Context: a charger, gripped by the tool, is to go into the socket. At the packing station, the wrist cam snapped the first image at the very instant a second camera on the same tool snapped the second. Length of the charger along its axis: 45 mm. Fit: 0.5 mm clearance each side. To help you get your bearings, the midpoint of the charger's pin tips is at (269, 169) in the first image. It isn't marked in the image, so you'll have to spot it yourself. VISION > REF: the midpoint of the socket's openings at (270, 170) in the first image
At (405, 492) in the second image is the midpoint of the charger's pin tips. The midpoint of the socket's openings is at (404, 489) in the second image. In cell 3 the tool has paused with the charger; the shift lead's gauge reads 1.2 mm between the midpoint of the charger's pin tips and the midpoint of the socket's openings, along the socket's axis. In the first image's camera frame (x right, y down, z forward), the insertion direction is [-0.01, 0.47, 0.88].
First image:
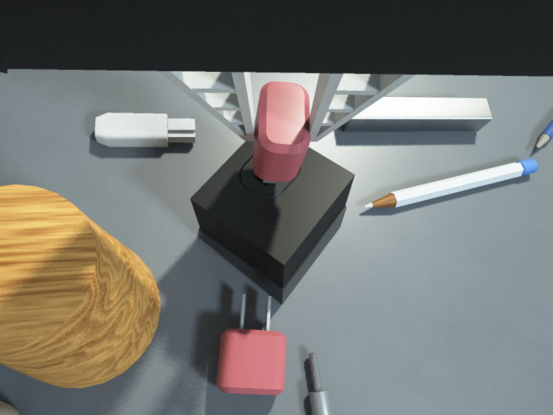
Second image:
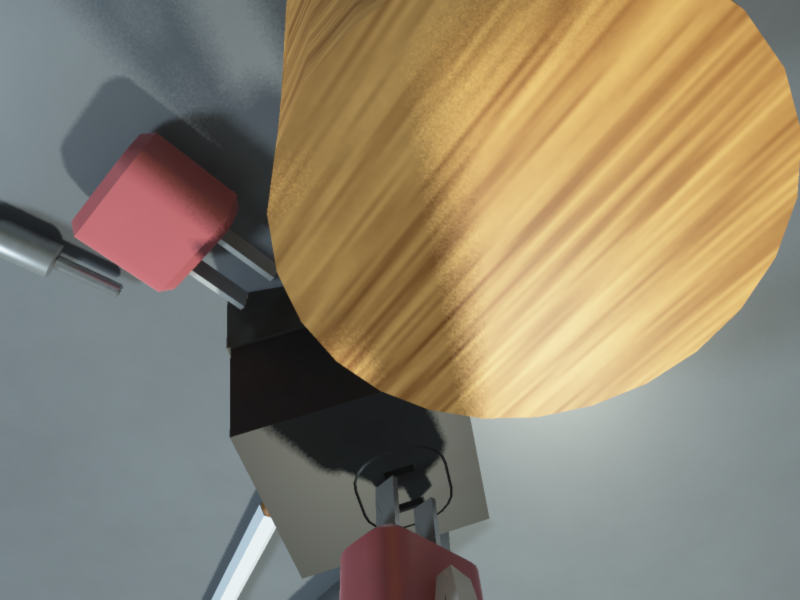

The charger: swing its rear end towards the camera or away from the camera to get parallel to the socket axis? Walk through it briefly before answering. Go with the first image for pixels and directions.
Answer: Tip at (269, 169)
30 mm back along its center line: (279, 134)
If it were straight, that would be at (269, 128)
The difference has a component of 6.1 px towards the camera
At about 2.03 px/mm, that's 6.1 / 2.03 = 3.0 mm
Its rear end leans asin(3.0 / 30) = 6° that way, so its tip points away from the camera
Answer: away
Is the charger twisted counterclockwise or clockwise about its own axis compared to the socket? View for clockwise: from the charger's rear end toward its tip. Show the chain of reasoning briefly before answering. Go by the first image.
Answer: Across its tip, its midline runs from (263, 168) to (276, 169)
Matched to the socket, that would run from (264, 165) to (275, 173)
So it's rolled about 36° counterclockwise
Answer: counterclockwise
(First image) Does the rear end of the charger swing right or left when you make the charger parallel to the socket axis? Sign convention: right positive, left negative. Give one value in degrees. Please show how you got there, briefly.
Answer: Tip at (269, 169)
30 mm back along its center line: (279, 134)
If it were straight, that would be at (269, 128)
The difference has a component of 9.9 px right
At about 2.52 px/mm, that's 9.9 / 2.52 = 3.9 mm
Its rear end leans asin(3.9 / 30) = 7° that way, so its tip points left
Answer: -7
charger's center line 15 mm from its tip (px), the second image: (409, 547)
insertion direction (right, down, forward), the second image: [-0.21, -0.53, 0.82]
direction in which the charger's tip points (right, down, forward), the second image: [-0.05, -0.57, 0.82]
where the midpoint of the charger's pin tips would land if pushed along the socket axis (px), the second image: (404, 489)
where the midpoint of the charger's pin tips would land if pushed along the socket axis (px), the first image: (269, 170)
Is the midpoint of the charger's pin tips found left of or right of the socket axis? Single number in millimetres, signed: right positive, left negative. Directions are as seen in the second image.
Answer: 0.0
